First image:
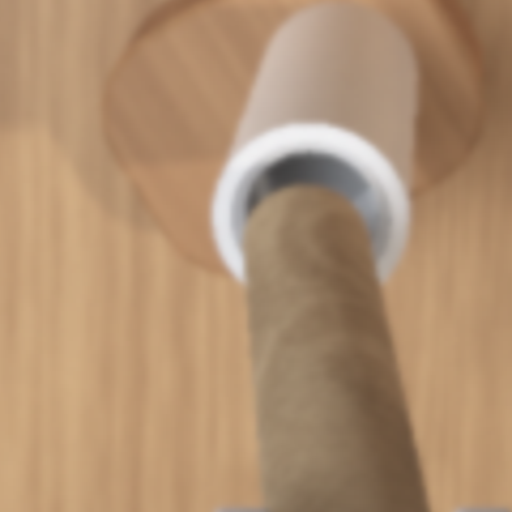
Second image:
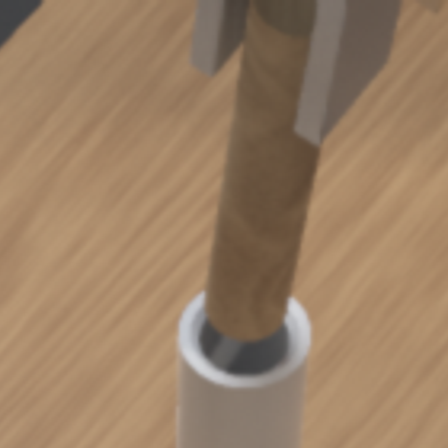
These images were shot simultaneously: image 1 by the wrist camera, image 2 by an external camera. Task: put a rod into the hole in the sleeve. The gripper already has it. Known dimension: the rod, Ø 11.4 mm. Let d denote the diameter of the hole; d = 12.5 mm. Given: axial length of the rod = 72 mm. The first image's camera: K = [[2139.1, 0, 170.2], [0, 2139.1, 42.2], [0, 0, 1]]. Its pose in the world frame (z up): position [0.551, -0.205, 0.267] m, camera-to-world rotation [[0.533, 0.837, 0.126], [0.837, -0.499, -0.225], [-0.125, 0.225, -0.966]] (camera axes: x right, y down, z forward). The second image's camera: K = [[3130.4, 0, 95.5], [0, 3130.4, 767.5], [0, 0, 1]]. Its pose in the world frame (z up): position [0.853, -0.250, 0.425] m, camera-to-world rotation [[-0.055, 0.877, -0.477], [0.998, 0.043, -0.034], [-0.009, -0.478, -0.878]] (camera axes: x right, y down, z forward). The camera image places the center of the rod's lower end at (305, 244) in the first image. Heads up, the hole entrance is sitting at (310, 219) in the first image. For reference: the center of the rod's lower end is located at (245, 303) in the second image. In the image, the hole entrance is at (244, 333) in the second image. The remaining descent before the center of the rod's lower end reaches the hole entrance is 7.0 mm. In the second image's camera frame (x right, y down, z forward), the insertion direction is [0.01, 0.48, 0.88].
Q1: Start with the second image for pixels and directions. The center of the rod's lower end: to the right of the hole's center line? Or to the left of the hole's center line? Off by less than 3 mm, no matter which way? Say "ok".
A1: ok
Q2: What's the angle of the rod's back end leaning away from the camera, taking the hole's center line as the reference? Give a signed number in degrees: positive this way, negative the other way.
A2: -8
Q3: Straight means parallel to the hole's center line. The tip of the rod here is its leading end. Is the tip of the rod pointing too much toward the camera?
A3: No
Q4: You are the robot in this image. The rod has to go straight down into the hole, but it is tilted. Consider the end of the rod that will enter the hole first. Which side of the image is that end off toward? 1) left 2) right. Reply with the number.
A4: 1
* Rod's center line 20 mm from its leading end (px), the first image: (320, 342)
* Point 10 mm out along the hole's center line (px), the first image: (303, 253)
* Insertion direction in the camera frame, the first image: [0.13, -0.23, 0.97]
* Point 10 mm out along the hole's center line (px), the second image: (247, 288)
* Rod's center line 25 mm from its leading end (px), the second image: (263, 207)
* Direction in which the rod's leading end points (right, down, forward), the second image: [-0.04, 0.35, 0.94]
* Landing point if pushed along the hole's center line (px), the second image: (244, 334)
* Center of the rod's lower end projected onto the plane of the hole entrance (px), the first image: (310, 220)
